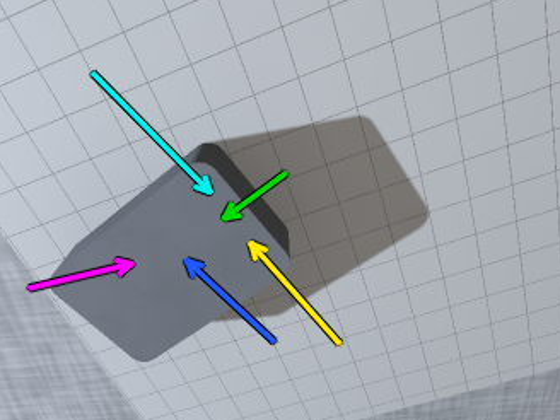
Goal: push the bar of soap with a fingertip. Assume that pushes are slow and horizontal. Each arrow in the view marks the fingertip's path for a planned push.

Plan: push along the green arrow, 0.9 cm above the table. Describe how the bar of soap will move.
It slides along with almost no turn.
